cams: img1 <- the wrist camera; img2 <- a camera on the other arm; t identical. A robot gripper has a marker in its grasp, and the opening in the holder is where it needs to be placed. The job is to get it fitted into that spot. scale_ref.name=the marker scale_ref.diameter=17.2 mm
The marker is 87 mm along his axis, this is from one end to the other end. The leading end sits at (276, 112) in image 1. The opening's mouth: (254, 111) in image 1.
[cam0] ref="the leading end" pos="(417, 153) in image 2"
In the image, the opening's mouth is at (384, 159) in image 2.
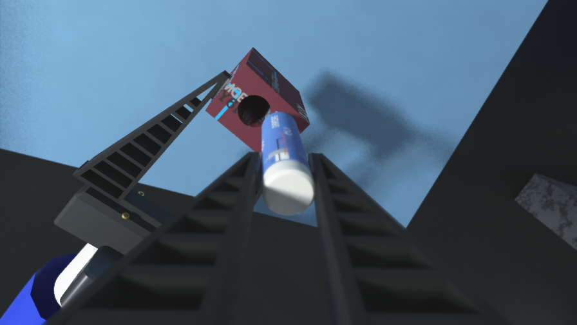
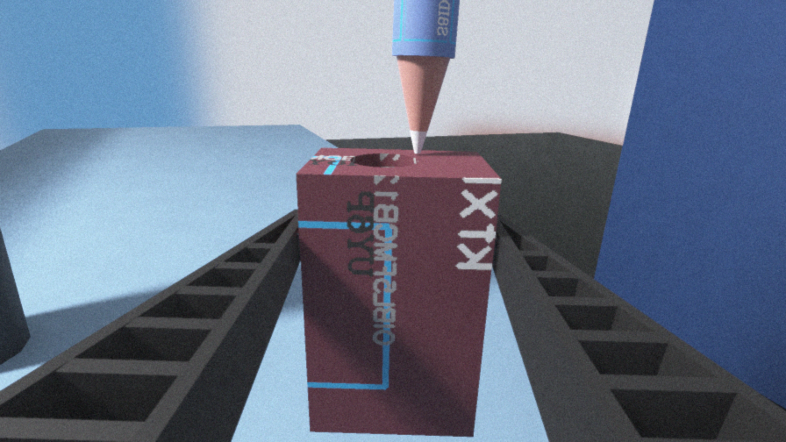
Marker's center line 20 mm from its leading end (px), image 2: (421, 81)
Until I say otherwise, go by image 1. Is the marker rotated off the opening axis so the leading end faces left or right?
Left
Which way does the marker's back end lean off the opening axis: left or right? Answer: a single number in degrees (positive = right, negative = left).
1.6
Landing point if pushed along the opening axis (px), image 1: (276, 112)
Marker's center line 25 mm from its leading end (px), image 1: (279, 127)
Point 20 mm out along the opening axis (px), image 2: (385, 84)
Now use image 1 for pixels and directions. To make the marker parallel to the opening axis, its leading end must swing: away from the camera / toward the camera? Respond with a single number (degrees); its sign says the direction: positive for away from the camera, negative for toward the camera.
0.0
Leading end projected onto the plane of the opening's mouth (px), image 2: (417, 155)
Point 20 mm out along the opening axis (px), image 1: (252, 123)
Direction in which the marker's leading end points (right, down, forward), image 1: [-0.08, -0.44, 0.89]
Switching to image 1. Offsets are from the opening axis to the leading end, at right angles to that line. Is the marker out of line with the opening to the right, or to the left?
right
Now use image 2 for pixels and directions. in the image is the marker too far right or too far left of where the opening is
too far right
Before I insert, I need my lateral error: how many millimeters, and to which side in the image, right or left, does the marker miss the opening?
9.4 mm, right
